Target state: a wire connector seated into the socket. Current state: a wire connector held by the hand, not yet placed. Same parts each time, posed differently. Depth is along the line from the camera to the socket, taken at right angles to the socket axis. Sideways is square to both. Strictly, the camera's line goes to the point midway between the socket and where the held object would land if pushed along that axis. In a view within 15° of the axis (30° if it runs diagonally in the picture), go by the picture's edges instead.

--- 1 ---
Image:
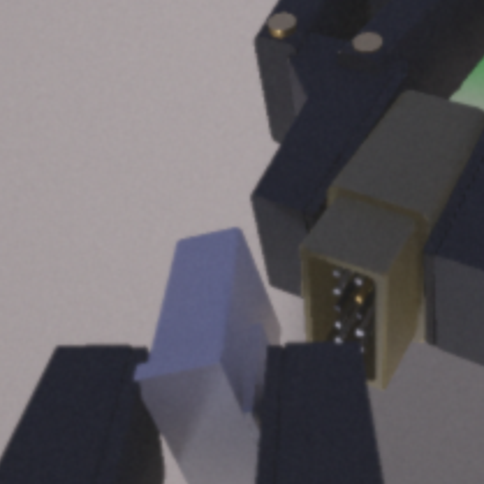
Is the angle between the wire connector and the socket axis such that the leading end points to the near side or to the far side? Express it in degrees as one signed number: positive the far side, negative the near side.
+17.0
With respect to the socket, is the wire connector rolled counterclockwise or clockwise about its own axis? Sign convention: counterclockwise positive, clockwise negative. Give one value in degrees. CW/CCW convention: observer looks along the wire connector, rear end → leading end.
+14.6
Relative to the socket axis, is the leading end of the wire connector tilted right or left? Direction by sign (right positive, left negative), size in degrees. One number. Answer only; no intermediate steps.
-22.1
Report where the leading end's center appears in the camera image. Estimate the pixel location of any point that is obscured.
(230, 285)
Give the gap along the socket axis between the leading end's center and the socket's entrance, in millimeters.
2.3

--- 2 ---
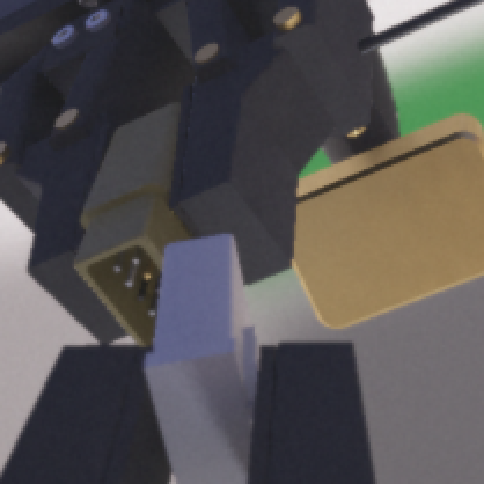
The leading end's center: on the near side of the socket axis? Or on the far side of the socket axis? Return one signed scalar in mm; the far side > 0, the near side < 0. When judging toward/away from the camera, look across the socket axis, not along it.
-10.8
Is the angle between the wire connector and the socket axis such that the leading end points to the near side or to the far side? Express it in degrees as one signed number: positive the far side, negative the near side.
+4.9
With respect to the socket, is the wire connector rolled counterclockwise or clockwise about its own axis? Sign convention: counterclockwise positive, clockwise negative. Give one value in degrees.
-19.5
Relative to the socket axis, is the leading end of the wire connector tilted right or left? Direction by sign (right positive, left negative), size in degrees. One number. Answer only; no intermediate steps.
-4.5
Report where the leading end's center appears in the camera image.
(211, 296)
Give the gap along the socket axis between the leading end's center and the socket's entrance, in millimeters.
8.6

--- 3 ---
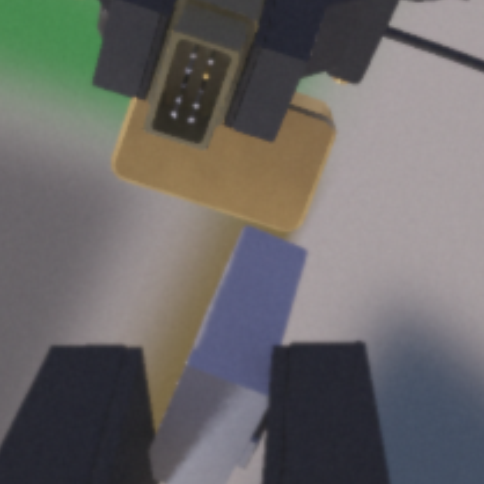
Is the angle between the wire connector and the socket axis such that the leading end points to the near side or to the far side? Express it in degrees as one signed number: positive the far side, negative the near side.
-3.3
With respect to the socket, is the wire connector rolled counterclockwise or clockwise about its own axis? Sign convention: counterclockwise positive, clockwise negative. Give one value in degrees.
-1.0
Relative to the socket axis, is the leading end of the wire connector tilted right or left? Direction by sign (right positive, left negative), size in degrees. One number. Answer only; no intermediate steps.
+7.2
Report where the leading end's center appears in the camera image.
(255, 284)
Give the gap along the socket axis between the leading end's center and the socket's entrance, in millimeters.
40.7

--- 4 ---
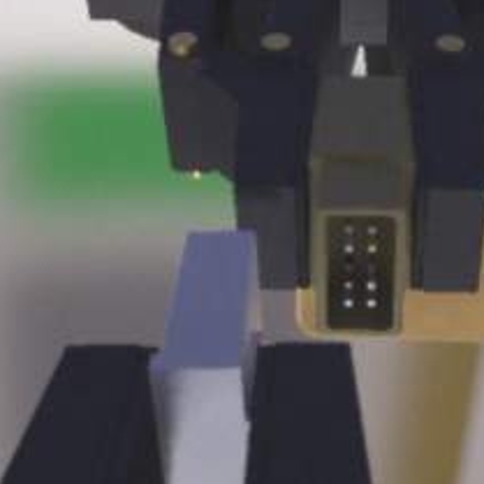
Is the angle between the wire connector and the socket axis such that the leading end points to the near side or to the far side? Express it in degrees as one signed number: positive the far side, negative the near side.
-2.1
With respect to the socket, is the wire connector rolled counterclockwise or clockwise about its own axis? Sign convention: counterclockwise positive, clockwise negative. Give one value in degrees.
+0.2
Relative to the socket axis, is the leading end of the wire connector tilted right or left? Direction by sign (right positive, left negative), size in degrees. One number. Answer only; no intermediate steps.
-2.5
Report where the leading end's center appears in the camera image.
(225, 286)
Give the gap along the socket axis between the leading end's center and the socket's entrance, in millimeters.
3.2

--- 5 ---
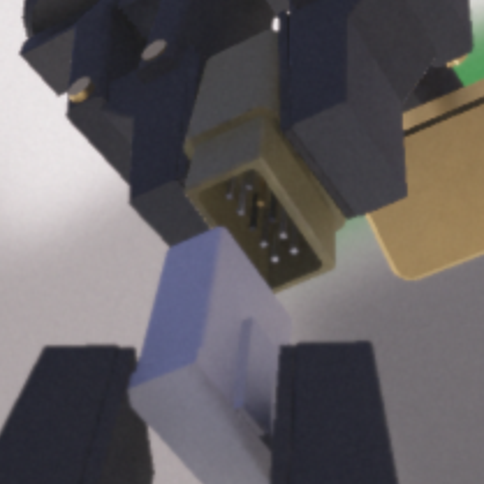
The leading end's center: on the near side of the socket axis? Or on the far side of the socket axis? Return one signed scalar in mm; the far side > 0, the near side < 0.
+3.9
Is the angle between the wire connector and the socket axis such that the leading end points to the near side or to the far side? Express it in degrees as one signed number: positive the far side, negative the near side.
0.0
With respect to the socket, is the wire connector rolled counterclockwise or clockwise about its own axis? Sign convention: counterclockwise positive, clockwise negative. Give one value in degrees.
-0.4
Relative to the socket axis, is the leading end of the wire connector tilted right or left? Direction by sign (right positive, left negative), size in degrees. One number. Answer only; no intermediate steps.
0.0
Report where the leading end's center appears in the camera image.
(231, 285)
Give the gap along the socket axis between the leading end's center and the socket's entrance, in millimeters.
6.5

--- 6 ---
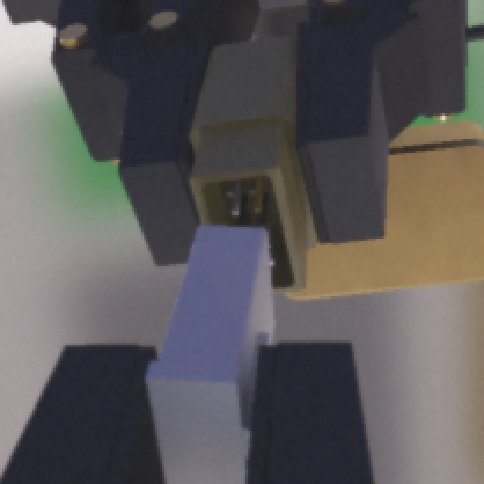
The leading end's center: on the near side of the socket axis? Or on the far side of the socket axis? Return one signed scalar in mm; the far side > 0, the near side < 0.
+1.6
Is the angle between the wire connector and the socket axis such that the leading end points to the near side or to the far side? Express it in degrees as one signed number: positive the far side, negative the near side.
-5.9
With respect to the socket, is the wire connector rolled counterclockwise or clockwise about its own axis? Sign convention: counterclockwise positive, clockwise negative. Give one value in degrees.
-8.4
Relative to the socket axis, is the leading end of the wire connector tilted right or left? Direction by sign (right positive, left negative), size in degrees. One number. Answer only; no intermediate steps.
+3.9
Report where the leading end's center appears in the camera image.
(237, 277)
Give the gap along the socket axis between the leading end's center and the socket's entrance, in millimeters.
6.1
